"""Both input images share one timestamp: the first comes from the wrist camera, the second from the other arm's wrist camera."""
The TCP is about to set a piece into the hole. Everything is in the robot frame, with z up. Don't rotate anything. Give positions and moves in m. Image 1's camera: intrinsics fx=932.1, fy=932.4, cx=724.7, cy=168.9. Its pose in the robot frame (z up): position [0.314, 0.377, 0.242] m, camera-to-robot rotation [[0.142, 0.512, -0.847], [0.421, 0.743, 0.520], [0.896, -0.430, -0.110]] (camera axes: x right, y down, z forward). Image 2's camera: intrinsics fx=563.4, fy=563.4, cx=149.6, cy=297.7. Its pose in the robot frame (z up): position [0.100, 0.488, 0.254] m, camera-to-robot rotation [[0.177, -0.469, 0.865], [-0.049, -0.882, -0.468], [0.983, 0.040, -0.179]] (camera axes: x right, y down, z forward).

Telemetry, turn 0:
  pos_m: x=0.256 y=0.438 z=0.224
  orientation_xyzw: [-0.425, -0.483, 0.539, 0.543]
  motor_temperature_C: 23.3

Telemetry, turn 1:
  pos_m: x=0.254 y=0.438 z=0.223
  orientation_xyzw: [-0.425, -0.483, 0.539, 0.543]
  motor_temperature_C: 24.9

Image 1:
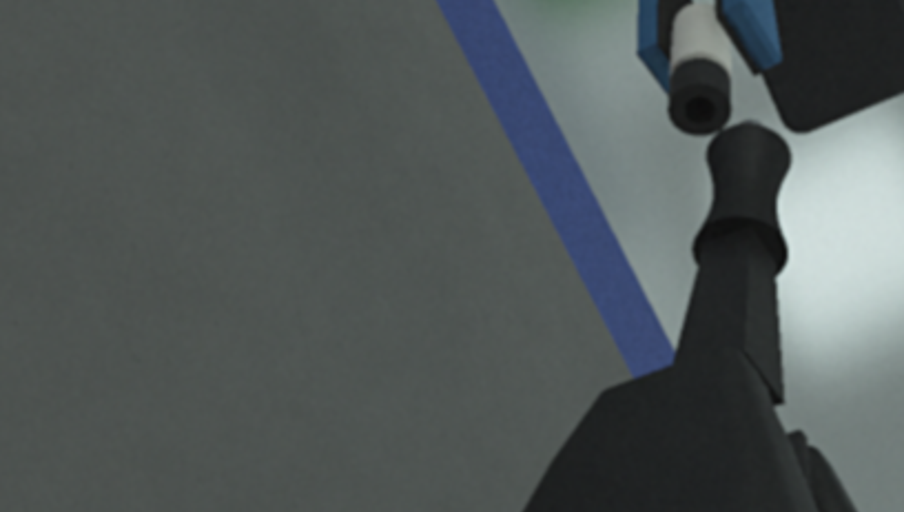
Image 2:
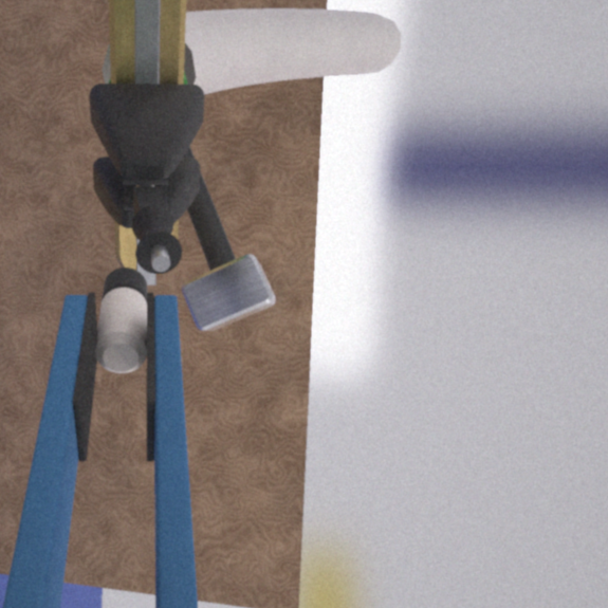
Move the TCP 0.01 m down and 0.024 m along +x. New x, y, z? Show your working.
Now at x=0.254 y=0.438 z=0.223
Move by x=0.024 y=0.000 z=-0.010
x: 0.254 + 0.024 = 0.278
y: 0.438 + 0.000 = 0.438
z: 0.223 - 0.010 = 0.213
Final answer: x=0.278 y=0.438 z=0.213
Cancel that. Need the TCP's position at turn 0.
x=0.256 y=0.438 z=0.224
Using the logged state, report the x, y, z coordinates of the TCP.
x=0.254 y=0.438 z=0.223
